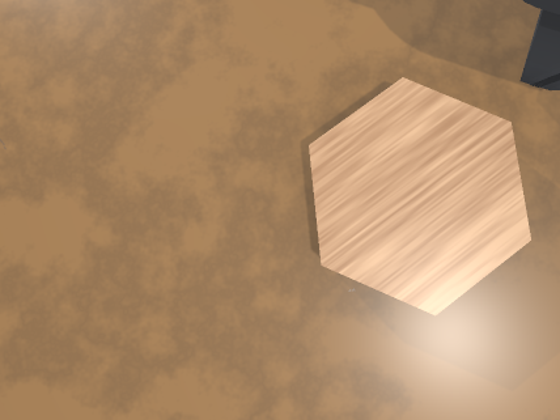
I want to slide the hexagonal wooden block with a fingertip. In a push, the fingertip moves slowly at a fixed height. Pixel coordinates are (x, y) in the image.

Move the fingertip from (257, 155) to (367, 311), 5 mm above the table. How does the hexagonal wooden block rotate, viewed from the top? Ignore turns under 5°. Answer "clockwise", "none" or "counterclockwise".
counterclockwise
